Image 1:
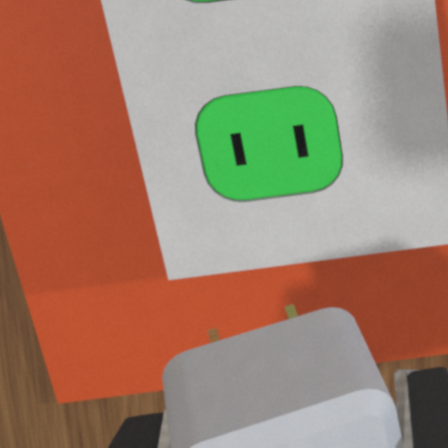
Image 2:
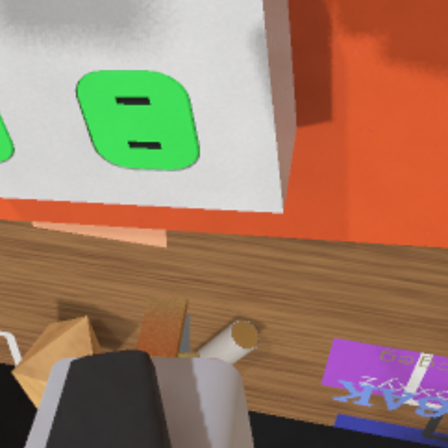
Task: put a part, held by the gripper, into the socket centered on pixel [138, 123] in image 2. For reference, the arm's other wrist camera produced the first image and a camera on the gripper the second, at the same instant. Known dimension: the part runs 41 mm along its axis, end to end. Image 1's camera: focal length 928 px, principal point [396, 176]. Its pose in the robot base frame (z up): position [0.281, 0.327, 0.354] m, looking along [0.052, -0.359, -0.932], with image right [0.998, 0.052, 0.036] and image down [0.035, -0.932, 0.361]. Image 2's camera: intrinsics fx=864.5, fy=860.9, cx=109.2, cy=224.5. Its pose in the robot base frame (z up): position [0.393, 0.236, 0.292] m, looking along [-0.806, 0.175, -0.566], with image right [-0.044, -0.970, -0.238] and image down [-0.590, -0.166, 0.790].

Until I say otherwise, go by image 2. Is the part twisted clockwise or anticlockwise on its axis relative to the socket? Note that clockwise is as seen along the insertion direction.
anticlockwise
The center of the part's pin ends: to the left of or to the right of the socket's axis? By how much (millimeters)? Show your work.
Tip at [175, 327], socket at [138, 123]
Gap along the axis ≈ 45.1 mm
Pushed straight in, it lands at [220, 129]
Its miss has a component of 80.1 px to the right
Scale that way ≈ 5.08 px/mm
Offset = 80.1 / 5.08 = 15.8 mm
Answer: right, 15.8 mm
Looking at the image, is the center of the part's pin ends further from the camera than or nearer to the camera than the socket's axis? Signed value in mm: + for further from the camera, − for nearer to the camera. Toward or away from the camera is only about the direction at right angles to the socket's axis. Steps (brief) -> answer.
Image 2: tip at [175, 327], socket at [138, 123]
Image 1: tip at [254, 331], socket at [269, 145]
Let g be the gap along the axis, d the offset away from image 2's camera, and s the offset to the right in image 2
s ≈ 15.8 mm
In image 2 it looks 30.4 mm out along the axis: 0.75 g + 0.66 d - 0.04 s = 30.4
In image 1 it looks 5.7 mm across the axis (right is positive): -1.0 d + 0.09 s = 5.7
Solving: g = 45.1 mm, d = -4.3 mm
Answer: -4.3
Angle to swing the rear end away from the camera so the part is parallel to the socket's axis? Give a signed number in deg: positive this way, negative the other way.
15
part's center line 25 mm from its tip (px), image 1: [283, 428]
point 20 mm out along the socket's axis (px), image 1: [259, 181]
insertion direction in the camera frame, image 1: [-0.04, -0.36, 0.93]
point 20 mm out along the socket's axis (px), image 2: [115, 200]
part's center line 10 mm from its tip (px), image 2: [166, 372]
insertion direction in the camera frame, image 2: [0.24, -0.79, 0.57]
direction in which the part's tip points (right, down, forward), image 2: [0.20, -0.62, 0.76]
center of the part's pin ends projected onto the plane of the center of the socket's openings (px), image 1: [277, 219]
